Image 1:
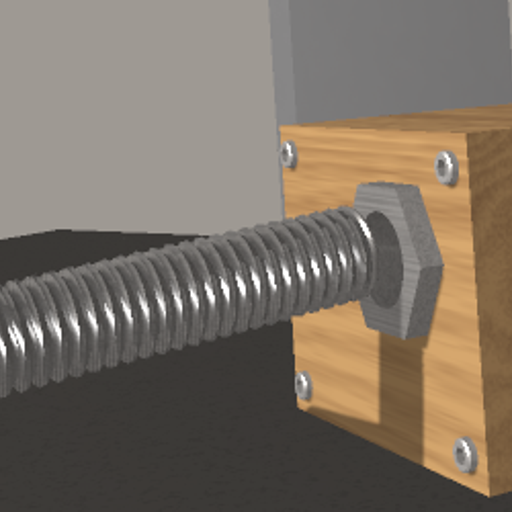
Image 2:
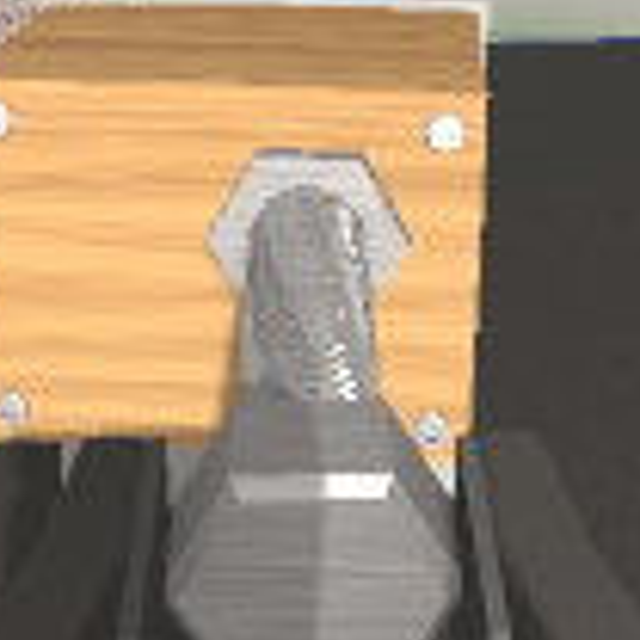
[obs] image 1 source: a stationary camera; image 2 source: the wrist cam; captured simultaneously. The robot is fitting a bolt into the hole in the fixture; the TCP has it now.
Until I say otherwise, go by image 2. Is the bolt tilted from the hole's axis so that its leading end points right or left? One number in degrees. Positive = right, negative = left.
-6

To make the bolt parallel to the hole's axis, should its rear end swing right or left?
Left

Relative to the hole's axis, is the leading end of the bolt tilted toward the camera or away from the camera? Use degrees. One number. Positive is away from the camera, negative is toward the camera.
-3

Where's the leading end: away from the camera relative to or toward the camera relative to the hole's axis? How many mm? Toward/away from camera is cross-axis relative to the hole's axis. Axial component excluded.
2 mm toward

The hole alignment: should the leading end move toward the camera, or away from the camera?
Away
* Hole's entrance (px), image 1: (380, 259)
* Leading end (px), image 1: (355, 251)
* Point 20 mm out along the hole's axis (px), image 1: (267, 277)
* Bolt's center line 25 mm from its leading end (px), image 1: (215, 286)
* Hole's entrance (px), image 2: (307, 243)
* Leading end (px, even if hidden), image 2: (307, 240)
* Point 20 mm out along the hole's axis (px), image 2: (295, 295)
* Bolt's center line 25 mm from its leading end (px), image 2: (308, 321)
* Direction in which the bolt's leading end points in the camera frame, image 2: [0.05, -0.48, 0.87]
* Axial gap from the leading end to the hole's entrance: 5 mm
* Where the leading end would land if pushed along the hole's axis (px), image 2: (309, 229)
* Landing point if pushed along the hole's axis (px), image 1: (380, 247)

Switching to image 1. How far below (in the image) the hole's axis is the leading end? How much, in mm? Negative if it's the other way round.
-2

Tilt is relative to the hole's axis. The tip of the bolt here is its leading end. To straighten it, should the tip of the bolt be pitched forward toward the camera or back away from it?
The tip should be pitched forward toward the camera.

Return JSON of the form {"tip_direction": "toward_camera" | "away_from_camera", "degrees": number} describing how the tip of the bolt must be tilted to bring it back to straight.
{"tip_direction": "toward_camera", "degrees": 4}
